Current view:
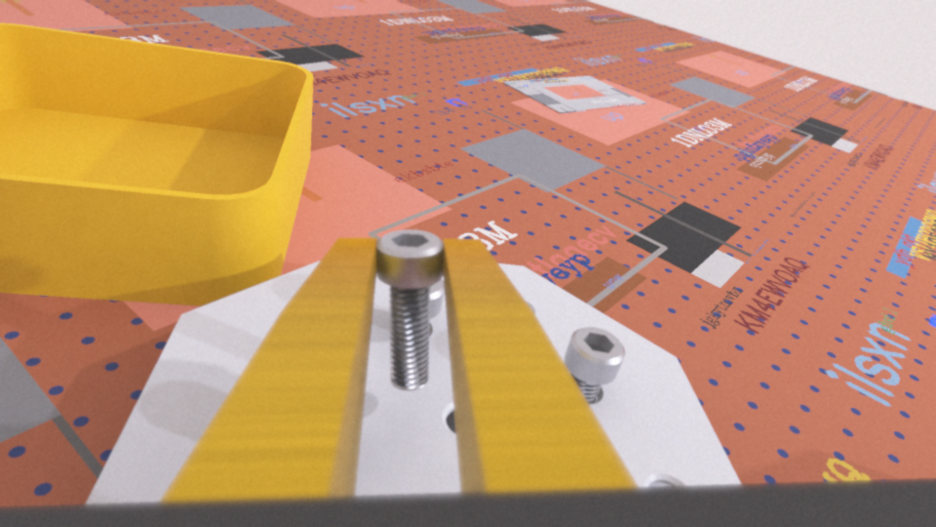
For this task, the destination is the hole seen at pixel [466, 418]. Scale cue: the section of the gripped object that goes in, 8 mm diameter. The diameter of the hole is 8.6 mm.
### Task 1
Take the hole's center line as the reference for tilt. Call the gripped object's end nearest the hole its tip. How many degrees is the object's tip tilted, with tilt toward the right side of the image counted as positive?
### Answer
8°
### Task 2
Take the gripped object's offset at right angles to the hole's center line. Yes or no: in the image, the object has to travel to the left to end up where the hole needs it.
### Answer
No
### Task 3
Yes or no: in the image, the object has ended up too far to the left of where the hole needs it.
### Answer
Yes
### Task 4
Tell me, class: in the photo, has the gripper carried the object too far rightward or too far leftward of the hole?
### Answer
It has carried it too far leftward.
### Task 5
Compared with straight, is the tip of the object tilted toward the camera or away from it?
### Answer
The tip is tilted 8° toward the camera.
